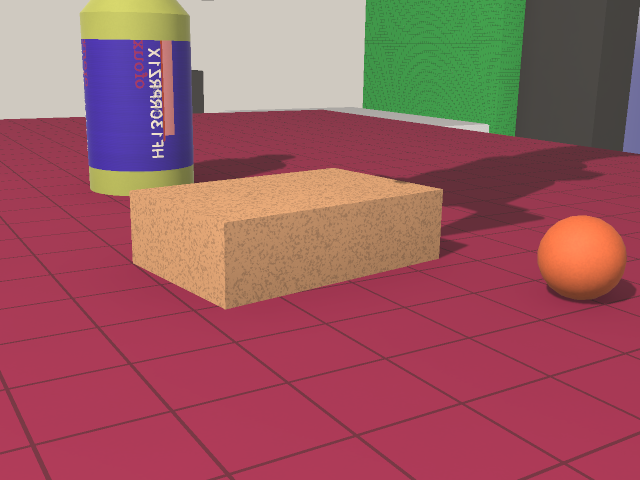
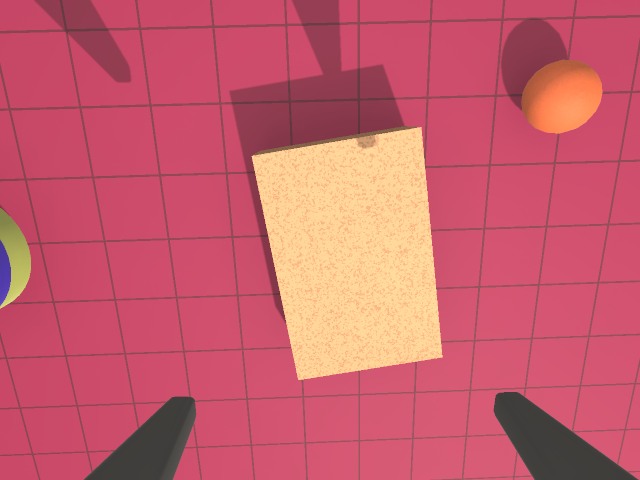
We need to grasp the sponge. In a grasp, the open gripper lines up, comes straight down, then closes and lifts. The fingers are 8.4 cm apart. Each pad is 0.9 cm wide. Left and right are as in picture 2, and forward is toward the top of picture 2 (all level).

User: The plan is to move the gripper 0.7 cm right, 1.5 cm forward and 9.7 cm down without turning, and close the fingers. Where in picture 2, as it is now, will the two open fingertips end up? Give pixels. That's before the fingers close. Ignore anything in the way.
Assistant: (259, 249) and (427, 248)

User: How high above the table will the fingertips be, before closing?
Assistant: 1.1 cm

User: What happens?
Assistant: It's held firmly, and lifts cleanly.

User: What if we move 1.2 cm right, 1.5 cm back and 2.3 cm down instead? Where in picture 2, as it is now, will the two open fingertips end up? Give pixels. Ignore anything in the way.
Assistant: (251, 399) and (494, 396)

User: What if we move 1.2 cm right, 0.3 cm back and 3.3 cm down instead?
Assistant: (254, 352) and (486, 349)

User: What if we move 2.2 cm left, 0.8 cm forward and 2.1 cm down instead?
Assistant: (141, 344) and (402, 341)

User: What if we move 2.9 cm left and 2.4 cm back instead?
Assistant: (103, 477) and (389, 472)

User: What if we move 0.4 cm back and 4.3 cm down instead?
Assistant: (226, 339) and (444, 337)

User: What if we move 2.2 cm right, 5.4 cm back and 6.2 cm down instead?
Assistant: (289, 415) and (469, 413)

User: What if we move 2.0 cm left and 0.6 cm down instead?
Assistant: (131, 394) and (417, 390)

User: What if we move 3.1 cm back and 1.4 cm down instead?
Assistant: (214, 457) and (465, 453)
